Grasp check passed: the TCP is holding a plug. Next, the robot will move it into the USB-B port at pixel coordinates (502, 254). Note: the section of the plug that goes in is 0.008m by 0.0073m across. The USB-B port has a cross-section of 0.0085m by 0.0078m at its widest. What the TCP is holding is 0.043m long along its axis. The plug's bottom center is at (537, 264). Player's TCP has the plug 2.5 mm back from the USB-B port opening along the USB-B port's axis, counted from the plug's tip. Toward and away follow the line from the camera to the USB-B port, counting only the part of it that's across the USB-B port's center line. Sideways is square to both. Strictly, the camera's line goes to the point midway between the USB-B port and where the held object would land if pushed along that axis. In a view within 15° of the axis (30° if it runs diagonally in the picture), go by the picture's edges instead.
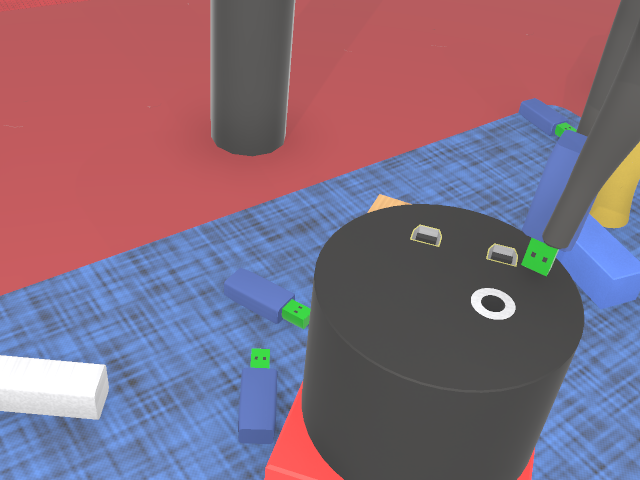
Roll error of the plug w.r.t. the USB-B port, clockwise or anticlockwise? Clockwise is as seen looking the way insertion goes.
Clockwise
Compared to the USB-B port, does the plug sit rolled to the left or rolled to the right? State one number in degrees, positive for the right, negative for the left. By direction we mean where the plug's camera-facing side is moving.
-14
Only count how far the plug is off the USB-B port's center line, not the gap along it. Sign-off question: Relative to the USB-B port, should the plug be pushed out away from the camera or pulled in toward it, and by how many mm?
Out away from the camera, 2.8 mm
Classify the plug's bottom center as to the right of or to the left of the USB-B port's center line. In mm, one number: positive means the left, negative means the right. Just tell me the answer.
-10.6
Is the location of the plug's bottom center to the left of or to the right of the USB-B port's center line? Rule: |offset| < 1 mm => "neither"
Right
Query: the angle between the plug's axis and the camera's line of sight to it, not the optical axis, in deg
51°
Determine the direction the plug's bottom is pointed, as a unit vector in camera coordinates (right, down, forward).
[-0.11, 0.74, 0.66]
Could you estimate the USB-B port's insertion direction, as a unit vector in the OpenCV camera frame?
[-0.08, 0.77, 0.63]
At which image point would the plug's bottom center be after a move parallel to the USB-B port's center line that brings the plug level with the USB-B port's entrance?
(535, 270)
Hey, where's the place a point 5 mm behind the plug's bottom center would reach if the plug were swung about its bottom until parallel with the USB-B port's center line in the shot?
(541, 251)
